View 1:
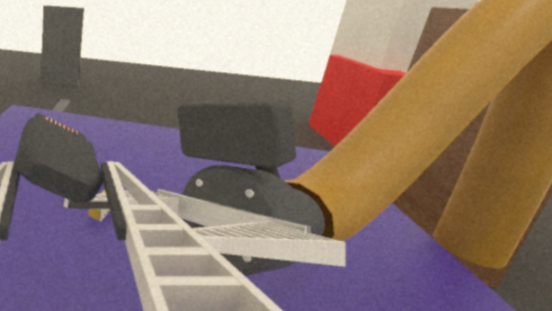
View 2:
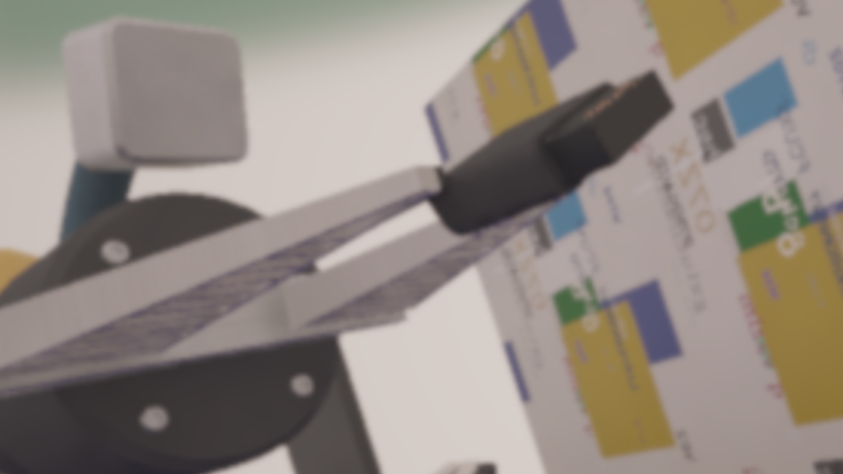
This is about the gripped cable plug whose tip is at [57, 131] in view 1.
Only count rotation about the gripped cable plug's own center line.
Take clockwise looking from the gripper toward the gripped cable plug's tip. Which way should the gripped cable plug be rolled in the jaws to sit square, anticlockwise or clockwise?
anticlockwise

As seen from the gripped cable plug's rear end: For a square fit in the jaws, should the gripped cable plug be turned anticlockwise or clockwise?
anticlockwise
